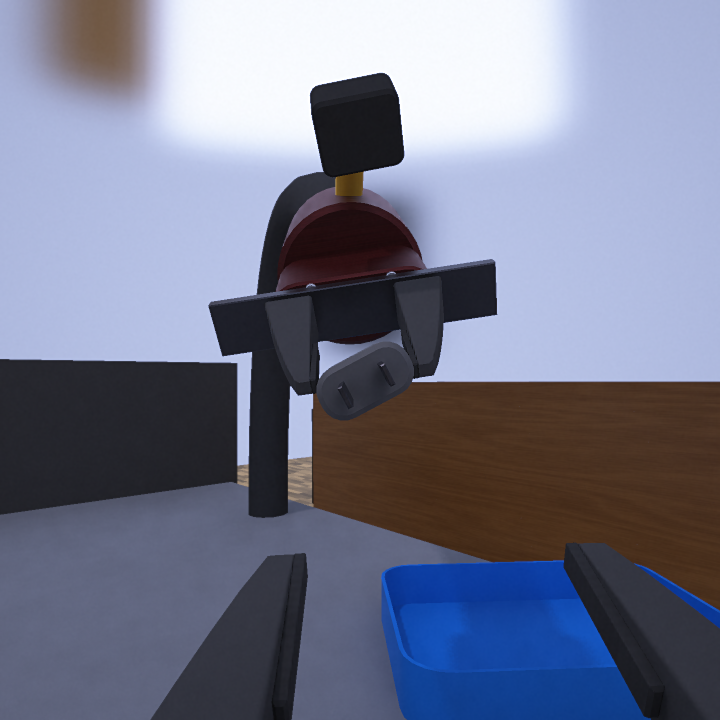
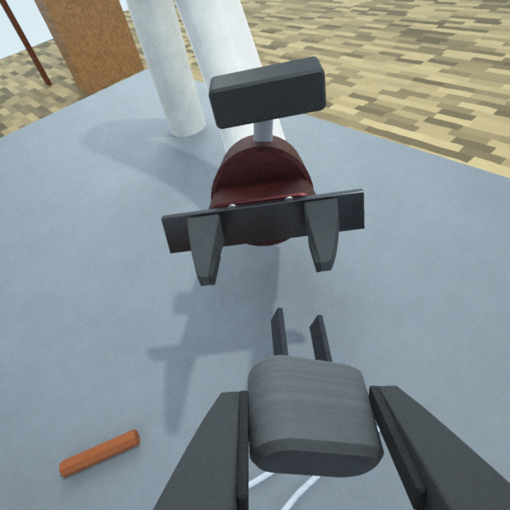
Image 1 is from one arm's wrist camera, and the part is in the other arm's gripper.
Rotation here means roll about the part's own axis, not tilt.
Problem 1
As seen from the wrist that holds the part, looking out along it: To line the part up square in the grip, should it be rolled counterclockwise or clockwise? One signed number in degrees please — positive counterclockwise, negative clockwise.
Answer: +19

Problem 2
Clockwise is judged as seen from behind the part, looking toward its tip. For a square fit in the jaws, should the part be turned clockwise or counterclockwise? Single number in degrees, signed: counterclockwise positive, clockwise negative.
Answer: +19
